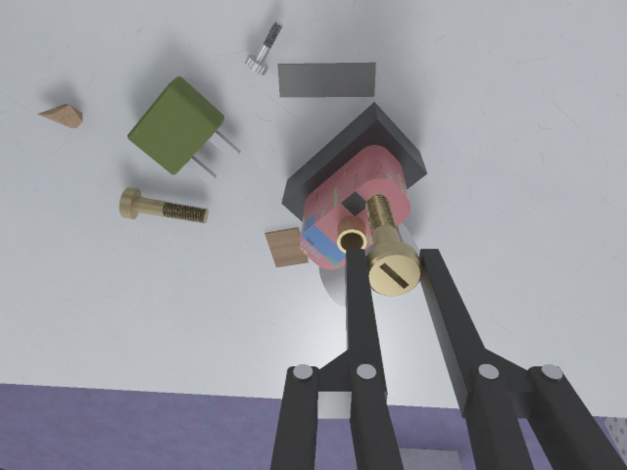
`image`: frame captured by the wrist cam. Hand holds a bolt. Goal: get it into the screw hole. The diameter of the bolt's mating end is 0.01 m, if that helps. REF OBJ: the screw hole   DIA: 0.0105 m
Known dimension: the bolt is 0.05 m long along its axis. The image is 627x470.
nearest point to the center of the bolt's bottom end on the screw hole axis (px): (351, 242)
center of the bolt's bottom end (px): (377, 203)
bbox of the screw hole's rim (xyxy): [340, 232, 363, 251]
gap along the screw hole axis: 0.0 cm
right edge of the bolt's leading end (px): (388, 202)

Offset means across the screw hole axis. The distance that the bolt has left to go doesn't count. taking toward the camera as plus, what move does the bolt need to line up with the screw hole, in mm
-19 mm

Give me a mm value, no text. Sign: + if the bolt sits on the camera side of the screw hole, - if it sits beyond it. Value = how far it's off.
19
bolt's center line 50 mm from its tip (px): (394, 275)
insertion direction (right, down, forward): [0.06, -0.53, 0.84]

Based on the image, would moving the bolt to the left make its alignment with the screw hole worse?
No

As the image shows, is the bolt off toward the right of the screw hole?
Yes

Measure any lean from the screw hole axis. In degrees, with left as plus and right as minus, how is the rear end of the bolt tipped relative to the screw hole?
-3°
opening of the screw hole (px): (351, 242)
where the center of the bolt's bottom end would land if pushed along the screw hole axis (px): (377, 203)
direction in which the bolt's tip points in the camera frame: [0.00, -0.53, 0.85]
